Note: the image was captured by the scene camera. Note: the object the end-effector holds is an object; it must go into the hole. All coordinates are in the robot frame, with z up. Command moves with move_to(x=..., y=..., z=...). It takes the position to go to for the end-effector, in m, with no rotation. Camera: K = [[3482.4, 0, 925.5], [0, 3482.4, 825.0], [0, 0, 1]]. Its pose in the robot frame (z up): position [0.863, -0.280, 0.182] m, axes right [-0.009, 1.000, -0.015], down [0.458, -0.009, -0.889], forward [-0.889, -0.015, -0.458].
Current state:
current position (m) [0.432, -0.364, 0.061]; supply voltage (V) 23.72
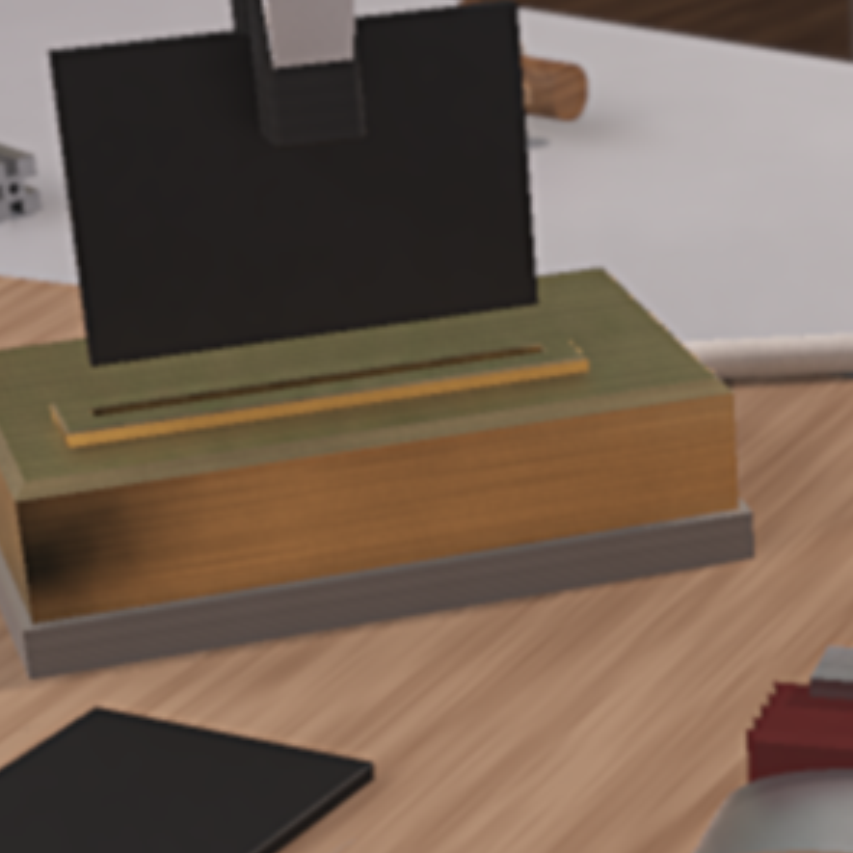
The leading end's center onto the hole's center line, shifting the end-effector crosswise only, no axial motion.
move_to(x=0.432, y=-0.364, z=0.061)

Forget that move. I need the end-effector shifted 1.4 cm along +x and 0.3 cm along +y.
move_to(x=0.446, y=-0.361, z=0.061)
